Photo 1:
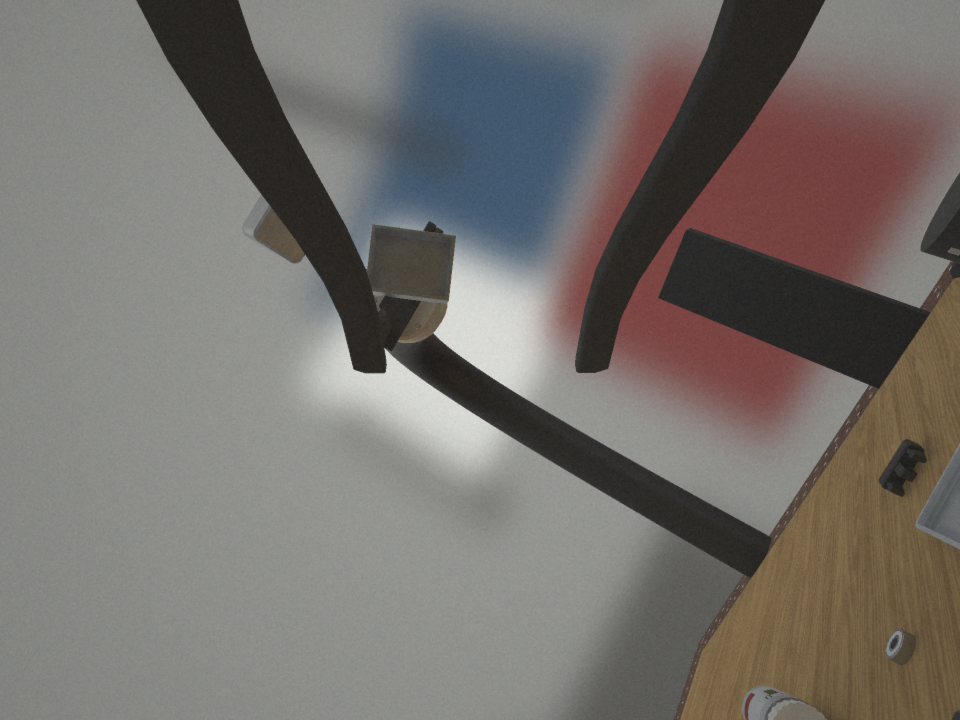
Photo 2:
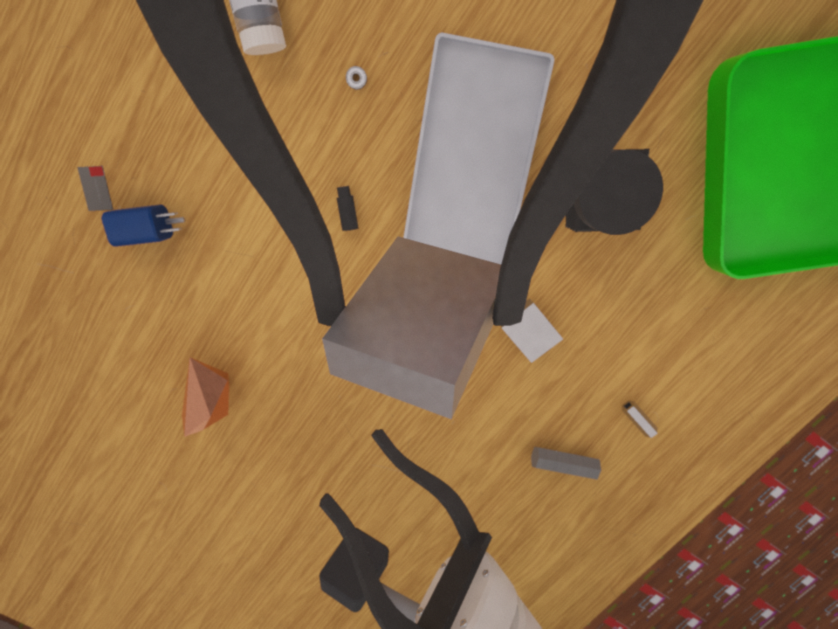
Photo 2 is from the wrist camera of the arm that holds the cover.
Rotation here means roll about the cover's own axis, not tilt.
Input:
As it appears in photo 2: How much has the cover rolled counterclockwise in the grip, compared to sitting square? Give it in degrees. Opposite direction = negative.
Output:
-24
